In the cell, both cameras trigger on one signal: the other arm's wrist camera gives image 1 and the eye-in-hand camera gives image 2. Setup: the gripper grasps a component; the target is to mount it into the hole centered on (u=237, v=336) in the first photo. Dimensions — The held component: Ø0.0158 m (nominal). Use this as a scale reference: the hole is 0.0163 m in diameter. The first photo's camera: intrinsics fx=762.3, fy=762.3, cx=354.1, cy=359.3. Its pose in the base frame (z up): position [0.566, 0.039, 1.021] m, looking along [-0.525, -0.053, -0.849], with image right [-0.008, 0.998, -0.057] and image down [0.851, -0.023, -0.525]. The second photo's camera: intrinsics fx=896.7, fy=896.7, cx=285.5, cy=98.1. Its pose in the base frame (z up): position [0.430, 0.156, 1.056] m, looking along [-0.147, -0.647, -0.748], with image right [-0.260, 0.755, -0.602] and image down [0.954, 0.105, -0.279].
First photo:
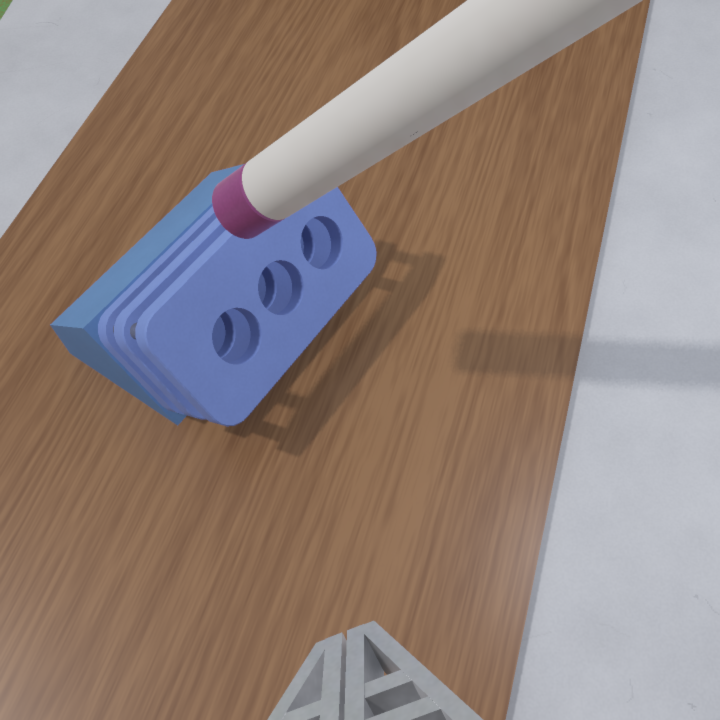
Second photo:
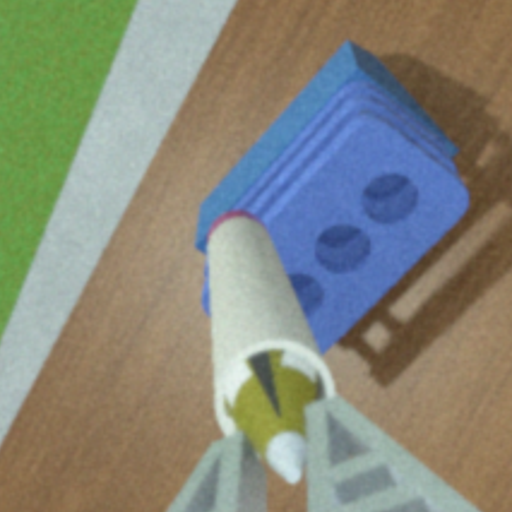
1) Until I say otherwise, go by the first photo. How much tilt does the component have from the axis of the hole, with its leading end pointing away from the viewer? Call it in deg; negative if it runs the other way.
-7
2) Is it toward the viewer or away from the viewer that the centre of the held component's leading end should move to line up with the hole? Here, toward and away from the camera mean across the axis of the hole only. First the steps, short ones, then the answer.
The first photo: leading end at (236, 210), hole at (237, 336)
The second photo: leading end at (238, 239), hole at (296, 297)
Let g be the gap along the axis, d the offset away from the first photo's camera, and s the offset downward in the first photo
s ≈ -33.3 mm
In the first photo it looks -2.8 mm out along the axis: 0.5 g + 0.85 d + 0.13 s = -2.8
In the second photo it looks -15.6 mm out along the axis: 0.54 g - 0.09 d + 0.84 s = -15.6
Solving: g = 21.1 mm, d = -10.6 mm
Answer: away
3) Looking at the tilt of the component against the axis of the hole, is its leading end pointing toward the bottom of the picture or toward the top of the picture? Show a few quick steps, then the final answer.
Leading end at (236, 210)
50 mm back along its center line: (375, 117)
If it were straight, that would be at (363, 189)
The difference has a component of 76.6 px toward the top of the picture
At about 5.06 px/mm, that's 76.6 / 5.06 = 15.1 mm
Its tail end leans asin(15.1 / 50) = 18° that way, so its leading end points toward the bottom of the picture
Answer: down
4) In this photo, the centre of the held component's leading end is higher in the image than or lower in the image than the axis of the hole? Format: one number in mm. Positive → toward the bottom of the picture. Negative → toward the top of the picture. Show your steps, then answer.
Leading end at (236, 210), hole at (237, 336)
Gap along the axis ≈ 21.0 mm
Pushed straight in, it lands at (197, 216)
Its miss has a component of 120.3 px toward the top of the picture
Scale that way ≈ 3.61 px/mm
Offset = 120.3 / 3.61 = 33.3 mm
Answer: -33.3
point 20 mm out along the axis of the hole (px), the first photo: (275, 339)
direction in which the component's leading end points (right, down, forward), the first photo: [-0.68, 0.25, 0.69]
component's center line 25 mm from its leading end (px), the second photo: (242, 259)
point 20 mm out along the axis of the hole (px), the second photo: (299, 337)
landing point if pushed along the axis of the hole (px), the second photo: (239, 202)
